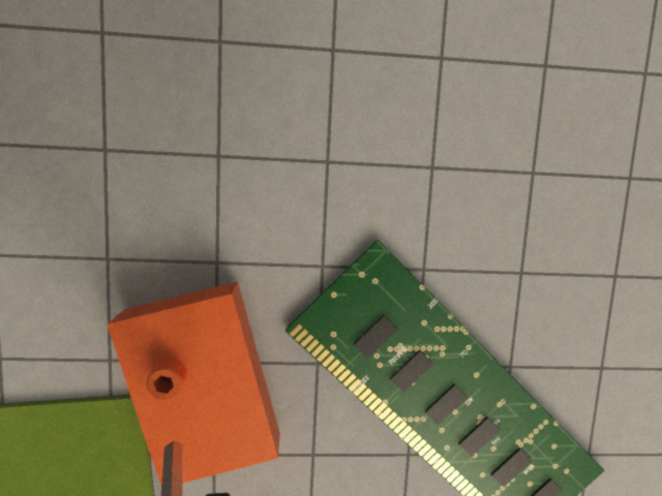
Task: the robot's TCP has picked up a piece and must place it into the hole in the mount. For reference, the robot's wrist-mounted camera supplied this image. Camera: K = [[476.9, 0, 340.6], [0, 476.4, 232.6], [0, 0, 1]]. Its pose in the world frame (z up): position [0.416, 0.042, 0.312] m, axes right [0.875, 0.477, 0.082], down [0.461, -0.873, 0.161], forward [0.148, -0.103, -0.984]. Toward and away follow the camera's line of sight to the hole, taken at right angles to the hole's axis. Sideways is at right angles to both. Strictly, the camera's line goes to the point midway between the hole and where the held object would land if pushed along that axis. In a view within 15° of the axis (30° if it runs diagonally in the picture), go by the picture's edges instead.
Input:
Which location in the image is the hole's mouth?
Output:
(163, 384)
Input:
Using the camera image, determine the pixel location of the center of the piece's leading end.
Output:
(173, 449)
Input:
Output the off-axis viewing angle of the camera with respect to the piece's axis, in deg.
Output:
29.1 deg
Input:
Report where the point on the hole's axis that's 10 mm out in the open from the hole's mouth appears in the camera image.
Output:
(150, 407)
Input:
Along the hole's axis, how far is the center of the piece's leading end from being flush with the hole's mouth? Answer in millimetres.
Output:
6.0 mm
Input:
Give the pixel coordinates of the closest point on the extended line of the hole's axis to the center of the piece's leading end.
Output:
(155, 397)
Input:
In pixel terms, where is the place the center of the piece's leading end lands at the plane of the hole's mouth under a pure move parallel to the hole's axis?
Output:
(180, 433)
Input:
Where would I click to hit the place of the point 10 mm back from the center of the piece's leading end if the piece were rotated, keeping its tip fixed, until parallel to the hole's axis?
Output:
(160, 479)
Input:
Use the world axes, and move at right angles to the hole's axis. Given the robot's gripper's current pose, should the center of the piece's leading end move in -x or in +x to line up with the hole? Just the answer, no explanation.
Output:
-x
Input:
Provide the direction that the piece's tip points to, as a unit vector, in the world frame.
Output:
[-0.18, -0.16, -0.97]
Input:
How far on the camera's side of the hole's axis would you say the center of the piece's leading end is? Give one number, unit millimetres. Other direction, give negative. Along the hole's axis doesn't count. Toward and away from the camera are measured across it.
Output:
-9.5
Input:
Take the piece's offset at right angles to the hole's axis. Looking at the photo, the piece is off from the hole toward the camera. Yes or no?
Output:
No
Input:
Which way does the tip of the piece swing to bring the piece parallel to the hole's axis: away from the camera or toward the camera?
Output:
toward
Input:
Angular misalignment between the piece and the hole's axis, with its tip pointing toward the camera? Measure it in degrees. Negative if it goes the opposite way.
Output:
-9.0
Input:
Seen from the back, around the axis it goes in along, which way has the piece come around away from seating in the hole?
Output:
Clockwise
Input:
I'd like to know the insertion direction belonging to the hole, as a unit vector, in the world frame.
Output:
[0.00, 0.00, -1.00]
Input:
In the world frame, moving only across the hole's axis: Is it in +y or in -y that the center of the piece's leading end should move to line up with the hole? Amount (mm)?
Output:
+y, 9.4 mm
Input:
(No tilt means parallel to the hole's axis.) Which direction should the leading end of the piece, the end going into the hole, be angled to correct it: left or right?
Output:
right
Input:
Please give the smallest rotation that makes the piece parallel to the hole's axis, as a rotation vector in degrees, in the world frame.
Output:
[9, -10, 0]
